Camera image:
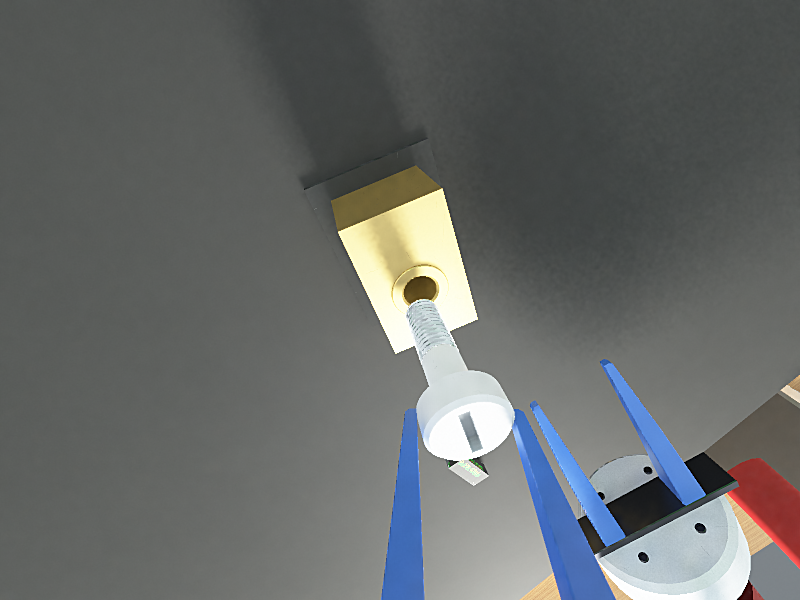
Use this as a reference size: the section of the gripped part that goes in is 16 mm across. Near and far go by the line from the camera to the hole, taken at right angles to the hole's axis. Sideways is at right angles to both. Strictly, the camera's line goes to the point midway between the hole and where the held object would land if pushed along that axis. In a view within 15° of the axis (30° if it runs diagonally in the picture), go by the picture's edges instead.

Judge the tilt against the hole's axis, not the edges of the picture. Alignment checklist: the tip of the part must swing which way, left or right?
left
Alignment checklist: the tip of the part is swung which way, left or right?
right
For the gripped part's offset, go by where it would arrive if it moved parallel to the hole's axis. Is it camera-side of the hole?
No.
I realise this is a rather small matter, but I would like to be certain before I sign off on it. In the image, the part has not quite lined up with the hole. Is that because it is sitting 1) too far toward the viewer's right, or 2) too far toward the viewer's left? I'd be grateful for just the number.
2
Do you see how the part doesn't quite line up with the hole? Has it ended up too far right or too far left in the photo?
It's ended up too far left.
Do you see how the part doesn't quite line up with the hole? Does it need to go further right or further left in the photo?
It needs to go further right.
